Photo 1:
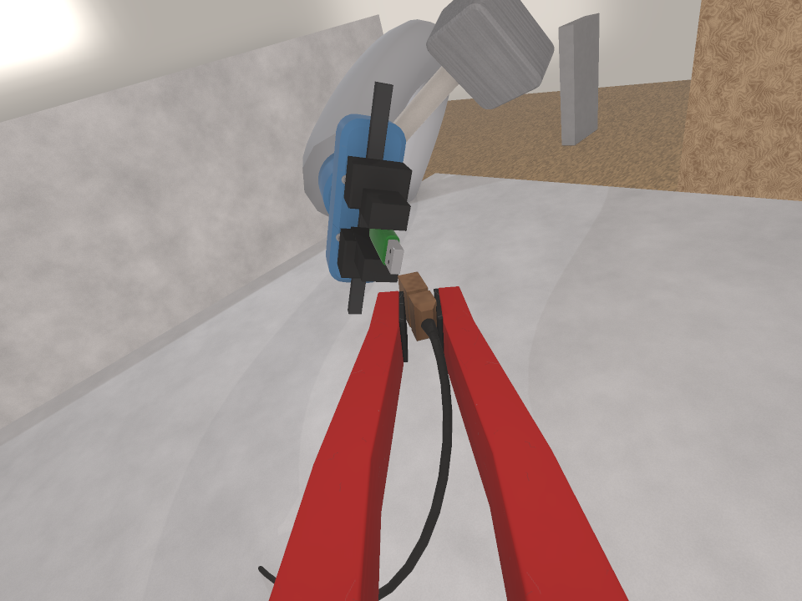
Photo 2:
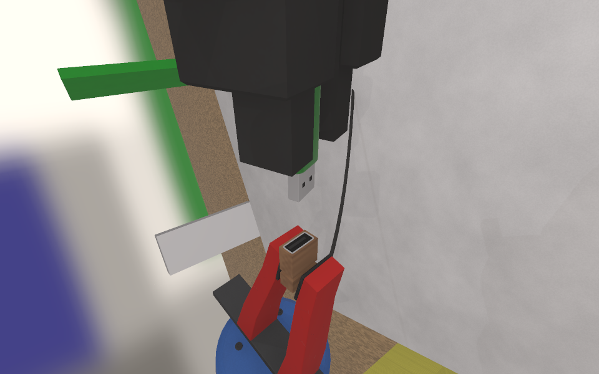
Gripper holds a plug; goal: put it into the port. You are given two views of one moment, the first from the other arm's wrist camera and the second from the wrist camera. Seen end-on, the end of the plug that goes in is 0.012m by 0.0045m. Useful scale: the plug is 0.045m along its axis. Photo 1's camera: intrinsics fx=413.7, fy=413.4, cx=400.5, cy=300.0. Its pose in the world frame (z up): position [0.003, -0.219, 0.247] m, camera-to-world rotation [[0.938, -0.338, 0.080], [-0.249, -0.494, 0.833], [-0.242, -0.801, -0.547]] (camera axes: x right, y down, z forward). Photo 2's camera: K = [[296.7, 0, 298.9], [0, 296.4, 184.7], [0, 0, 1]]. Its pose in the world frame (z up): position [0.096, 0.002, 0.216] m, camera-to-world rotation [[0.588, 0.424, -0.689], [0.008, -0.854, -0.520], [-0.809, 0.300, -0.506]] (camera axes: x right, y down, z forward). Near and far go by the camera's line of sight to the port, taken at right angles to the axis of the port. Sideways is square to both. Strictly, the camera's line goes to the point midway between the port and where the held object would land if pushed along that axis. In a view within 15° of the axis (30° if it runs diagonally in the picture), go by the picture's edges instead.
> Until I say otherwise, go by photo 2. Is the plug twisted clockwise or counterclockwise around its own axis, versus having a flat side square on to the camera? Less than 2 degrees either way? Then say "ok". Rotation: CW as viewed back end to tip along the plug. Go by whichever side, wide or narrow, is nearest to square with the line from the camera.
Clockwise
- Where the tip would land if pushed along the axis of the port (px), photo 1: [413, 289]
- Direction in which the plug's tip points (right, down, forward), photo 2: [0.00, 0.85, 0.52]
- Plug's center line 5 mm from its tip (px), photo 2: [301, 181]
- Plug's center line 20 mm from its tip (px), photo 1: [387, 244]
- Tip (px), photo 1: [397, 262]
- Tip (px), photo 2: [301, 193]
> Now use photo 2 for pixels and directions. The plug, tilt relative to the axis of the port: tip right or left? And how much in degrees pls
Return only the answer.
0 degrees
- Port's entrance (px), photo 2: [298, 242]
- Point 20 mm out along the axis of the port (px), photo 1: [396, 268]
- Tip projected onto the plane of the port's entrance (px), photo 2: [301, 244]
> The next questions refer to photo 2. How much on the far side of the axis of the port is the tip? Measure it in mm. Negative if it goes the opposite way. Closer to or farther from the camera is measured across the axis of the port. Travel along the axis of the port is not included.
-1
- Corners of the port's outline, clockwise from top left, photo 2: [284, 246], [304, 232], [312, 238], [292, 252]
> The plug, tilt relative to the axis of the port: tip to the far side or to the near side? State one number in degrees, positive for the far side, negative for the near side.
0
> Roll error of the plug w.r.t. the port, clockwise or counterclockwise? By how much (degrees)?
Counterclockwise, 15 degrees
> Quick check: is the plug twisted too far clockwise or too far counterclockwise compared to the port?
counterclockwise
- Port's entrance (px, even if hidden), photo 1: [409, 290]
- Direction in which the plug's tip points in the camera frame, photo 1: [0.25, 0.50, -0.83]
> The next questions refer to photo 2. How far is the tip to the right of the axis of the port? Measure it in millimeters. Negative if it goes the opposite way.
1
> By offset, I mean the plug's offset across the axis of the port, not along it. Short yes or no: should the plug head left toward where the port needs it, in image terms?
Yes
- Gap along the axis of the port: 25 mm
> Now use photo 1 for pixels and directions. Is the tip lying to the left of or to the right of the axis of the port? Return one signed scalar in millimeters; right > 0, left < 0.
1
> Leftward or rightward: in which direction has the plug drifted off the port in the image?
Rightward
